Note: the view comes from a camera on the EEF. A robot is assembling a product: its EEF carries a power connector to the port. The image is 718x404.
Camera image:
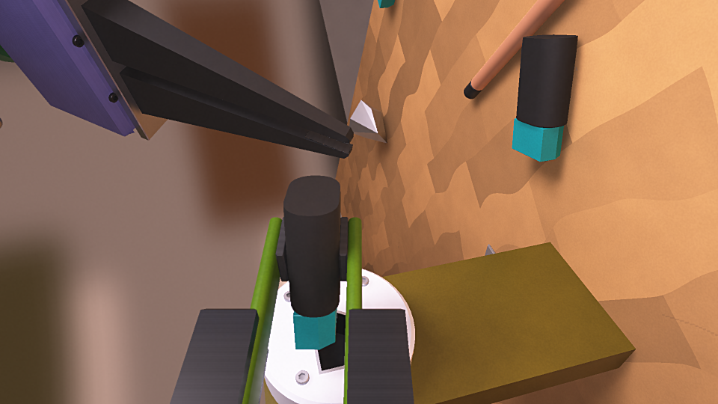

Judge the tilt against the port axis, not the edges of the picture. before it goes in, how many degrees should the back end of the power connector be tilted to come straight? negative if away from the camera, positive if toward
+12.9°
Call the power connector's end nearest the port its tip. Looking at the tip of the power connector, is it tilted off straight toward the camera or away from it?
Toward
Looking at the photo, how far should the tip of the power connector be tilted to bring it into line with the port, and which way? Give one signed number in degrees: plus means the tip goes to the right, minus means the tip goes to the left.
3.1°
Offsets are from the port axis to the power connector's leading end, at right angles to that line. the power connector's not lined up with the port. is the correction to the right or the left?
to the right
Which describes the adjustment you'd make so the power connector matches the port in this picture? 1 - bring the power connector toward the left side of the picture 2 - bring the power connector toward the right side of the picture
2
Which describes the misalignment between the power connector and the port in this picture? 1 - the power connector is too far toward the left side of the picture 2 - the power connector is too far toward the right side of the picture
1
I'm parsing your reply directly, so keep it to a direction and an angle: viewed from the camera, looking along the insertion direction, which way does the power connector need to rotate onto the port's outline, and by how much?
counterclockwise 14.3°
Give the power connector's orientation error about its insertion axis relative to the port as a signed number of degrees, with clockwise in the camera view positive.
14.3°
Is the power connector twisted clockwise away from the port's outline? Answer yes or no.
Yes
